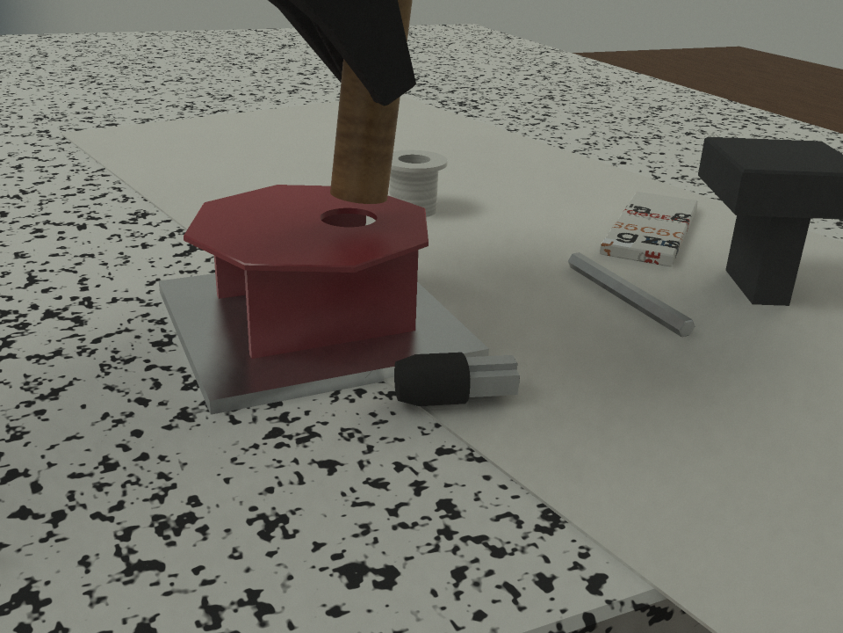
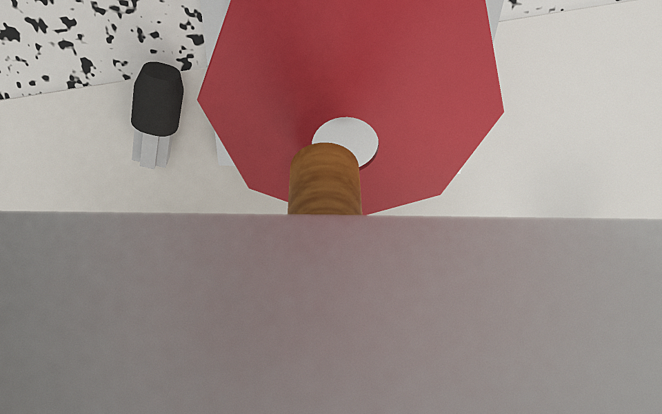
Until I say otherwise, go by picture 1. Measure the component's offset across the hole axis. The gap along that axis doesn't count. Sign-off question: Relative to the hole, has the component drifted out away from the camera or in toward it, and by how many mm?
In toward the camera, 5 mm
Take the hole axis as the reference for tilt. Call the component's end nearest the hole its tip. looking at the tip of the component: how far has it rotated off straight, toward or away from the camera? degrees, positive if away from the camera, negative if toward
-3.1°
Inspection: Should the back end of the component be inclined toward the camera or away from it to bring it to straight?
The back end should be inclined 3.1° toward the camera.
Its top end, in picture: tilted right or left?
right
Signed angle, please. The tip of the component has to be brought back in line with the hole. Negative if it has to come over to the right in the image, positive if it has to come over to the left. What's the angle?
-6.1°
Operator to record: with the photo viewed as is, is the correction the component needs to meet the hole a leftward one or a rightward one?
Leftward
